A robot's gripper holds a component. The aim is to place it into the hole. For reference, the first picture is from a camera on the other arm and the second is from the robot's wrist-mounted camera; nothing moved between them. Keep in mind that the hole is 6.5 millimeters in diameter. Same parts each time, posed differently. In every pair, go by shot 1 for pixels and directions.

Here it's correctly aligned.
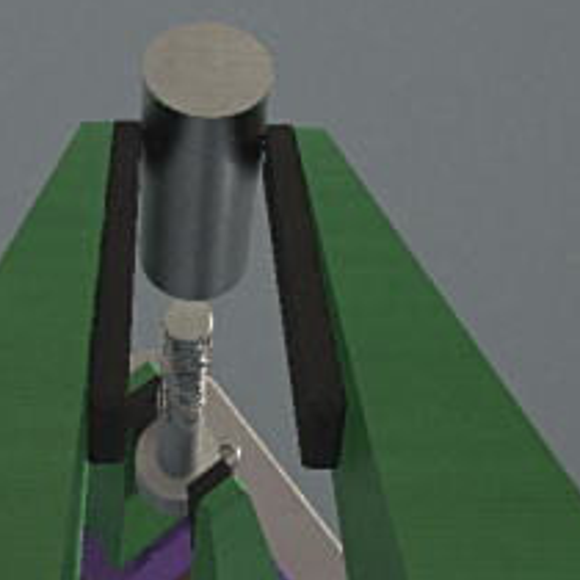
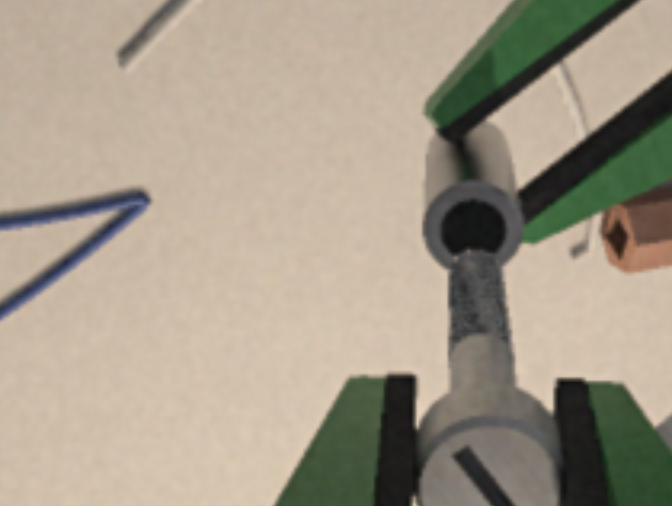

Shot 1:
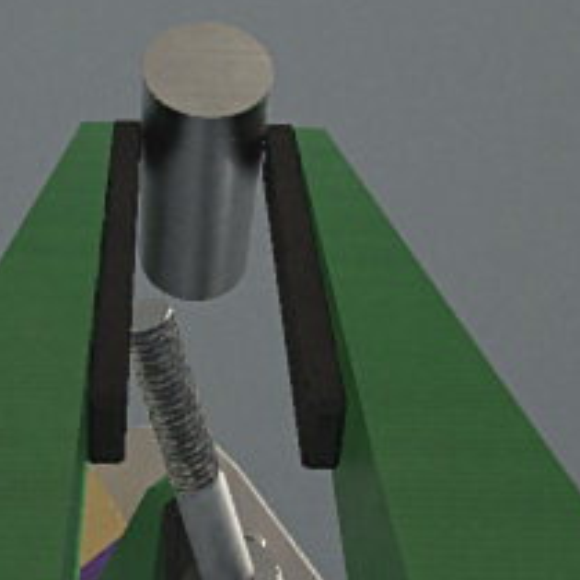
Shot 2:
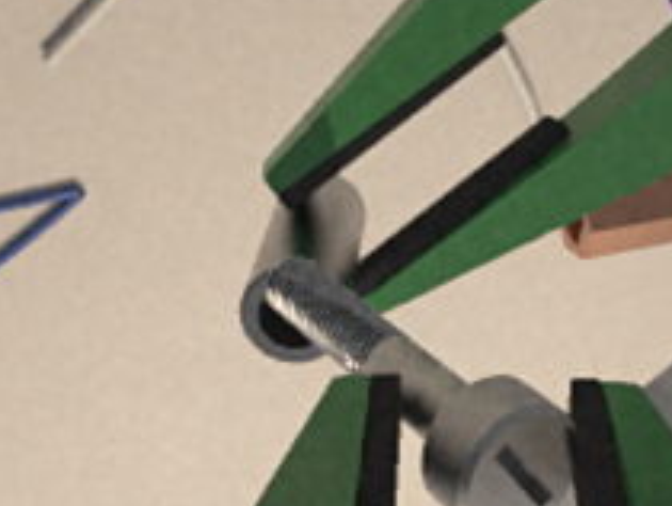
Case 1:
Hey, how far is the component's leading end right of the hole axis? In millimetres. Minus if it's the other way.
-4.1
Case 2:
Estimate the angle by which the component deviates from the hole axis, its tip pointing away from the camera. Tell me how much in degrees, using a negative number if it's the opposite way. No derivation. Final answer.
27

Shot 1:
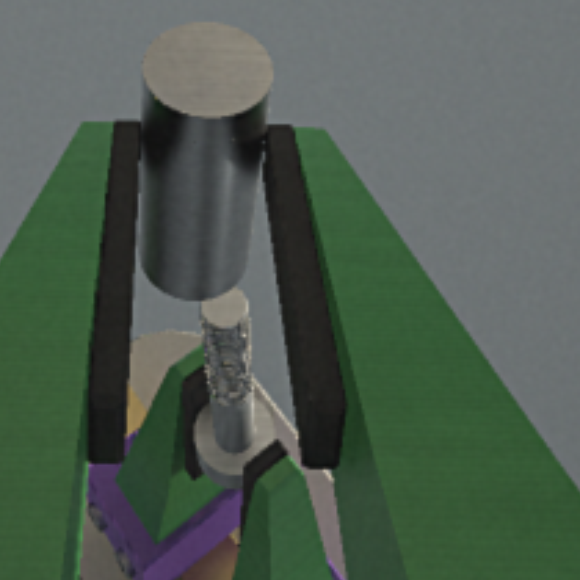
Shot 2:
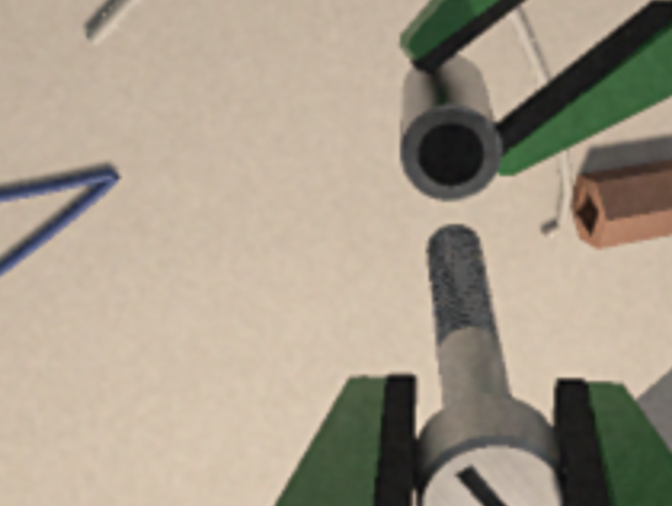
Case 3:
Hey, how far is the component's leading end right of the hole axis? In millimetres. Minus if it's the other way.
3.3
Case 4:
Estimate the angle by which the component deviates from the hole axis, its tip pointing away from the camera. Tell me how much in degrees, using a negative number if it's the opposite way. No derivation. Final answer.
-3

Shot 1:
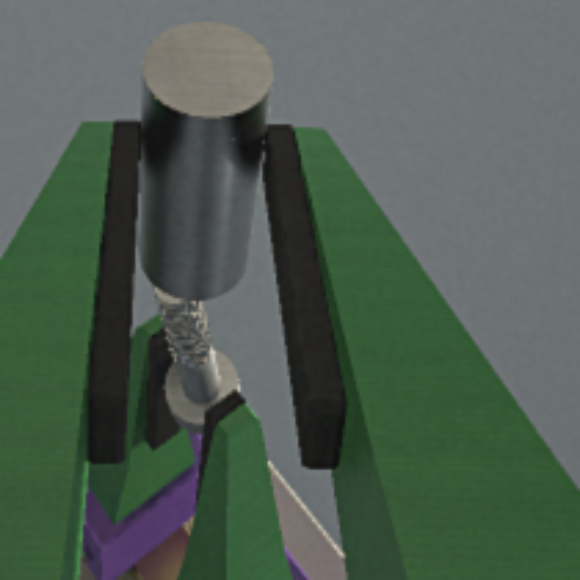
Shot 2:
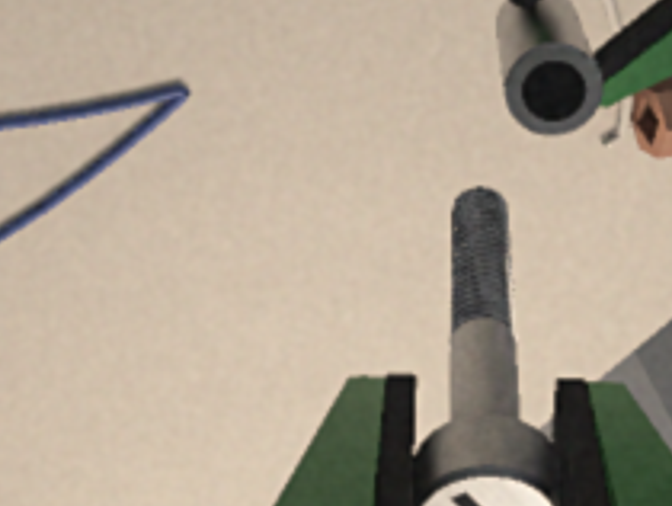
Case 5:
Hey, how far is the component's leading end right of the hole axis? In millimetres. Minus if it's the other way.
-1.6
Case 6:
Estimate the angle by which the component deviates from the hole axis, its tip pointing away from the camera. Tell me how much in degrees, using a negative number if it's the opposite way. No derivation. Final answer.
-7

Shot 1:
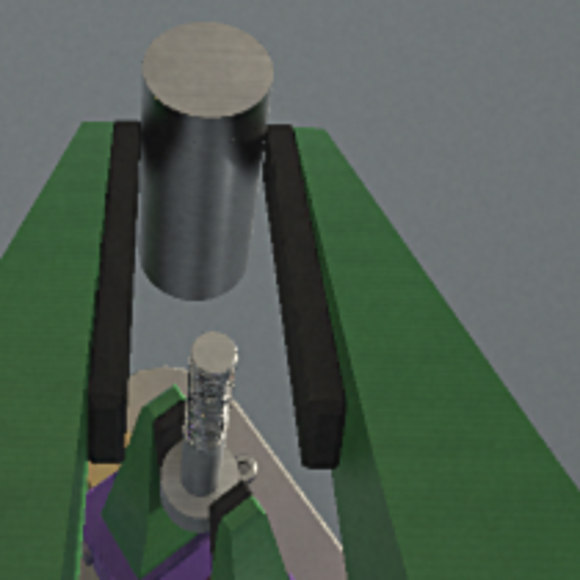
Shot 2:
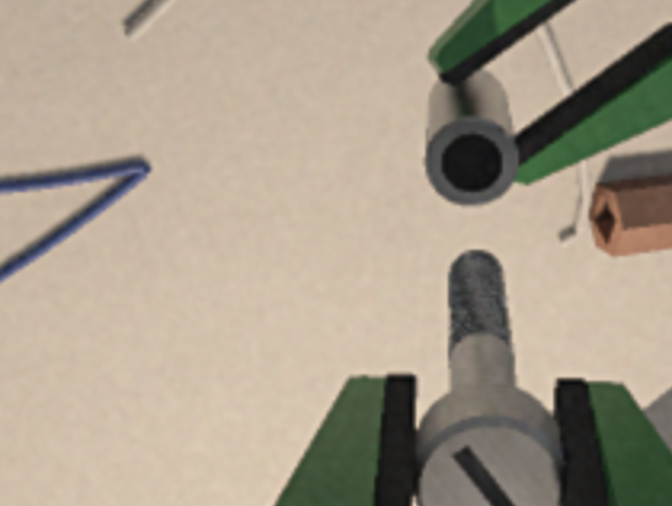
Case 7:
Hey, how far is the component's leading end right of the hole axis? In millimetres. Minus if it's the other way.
2.9
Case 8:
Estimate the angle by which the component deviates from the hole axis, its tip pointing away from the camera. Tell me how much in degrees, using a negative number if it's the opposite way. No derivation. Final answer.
0

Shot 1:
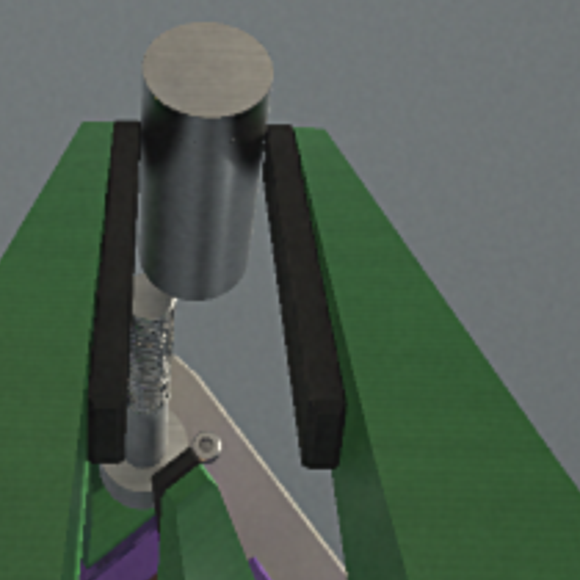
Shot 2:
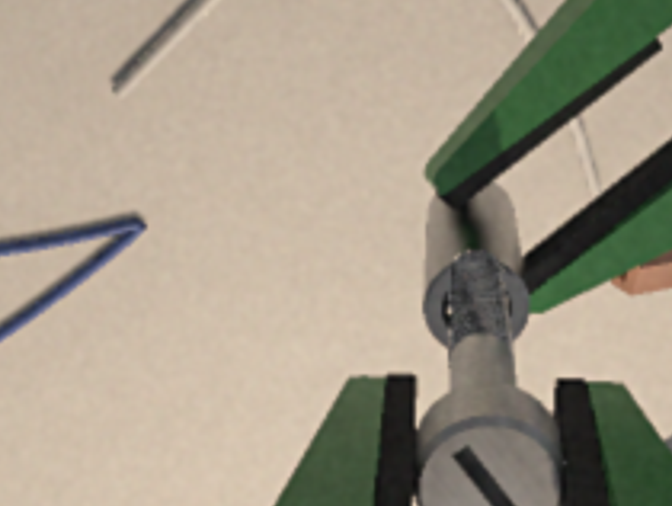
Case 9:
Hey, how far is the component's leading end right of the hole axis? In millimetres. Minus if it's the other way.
-3.8
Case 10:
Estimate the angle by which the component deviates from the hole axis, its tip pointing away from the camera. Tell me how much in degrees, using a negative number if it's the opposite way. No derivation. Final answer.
0
